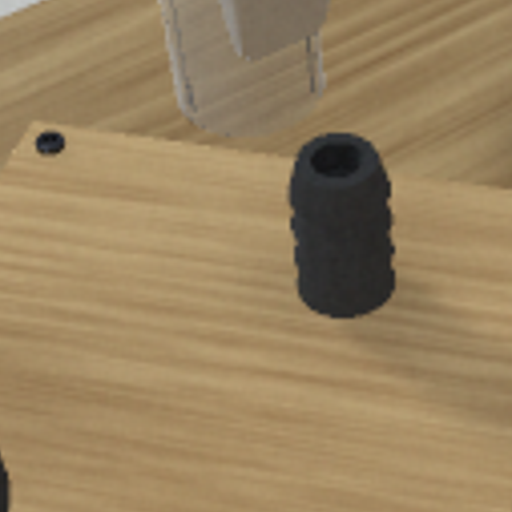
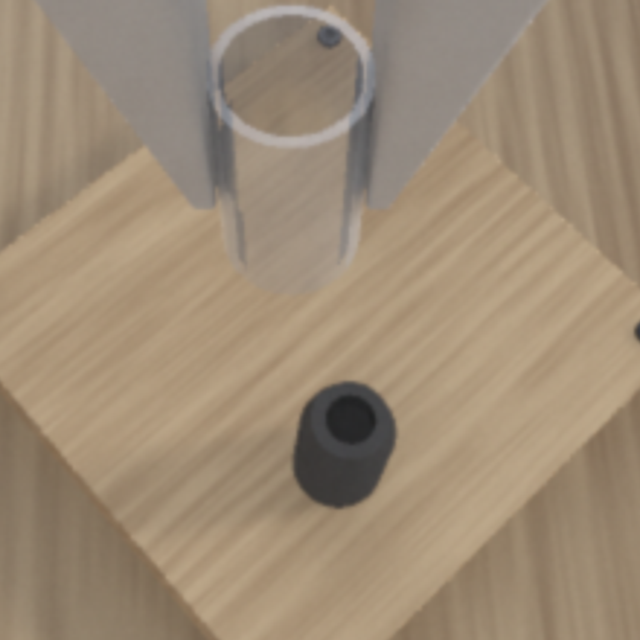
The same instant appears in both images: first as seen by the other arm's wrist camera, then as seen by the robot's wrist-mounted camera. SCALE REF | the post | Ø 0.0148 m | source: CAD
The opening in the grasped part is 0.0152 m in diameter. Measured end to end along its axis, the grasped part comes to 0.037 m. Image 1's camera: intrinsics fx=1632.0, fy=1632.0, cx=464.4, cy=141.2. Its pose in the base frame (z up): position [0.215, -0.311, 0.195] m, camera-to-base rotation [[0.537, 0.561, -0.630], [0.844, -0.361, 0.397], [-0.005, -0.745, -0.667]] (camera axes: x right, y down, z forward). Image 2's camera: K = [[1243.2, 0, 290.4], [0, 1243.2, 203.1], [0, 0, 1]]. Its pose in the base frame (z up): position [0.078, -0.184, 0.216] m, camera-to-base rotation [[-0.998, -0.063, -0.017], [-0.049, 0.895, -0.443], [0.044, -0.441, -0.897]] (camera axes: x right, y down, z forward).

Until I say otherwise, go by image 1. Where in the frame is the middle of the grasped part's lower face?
(250, 87)

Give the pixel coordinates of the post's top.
(337, 159)

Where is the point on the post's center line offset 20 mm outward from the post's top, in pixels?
(328, 47)

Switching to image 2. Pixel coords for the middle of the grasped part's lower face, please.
(290, 233)

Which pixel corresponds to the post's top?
(350, 419)

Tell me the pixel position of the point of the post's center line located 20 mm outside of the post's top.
(364, 375)

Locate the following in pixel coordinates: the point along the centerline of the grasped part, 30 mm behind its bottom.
(290, 109)

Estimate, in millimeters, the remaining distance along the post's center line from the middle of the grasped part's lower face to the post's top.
28 mm

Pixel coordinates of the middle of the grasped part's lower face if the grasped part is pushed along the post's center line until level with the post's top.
(282, 311)

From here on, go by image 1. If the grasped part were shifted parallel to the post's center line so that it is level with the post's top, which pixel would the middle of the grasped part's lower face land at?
(270, 250)

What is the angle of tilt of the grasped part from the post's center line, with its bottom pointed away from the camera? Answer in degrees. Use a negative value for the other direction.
3.0

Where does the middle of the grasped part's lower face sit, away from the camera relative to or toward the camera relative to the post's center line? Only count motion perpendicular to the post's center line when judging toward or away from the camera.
Toward

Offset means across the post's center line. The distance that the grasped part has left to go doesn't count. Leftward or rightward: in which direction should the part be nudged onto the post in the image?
Rightward

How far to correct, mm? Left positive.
-10 mm
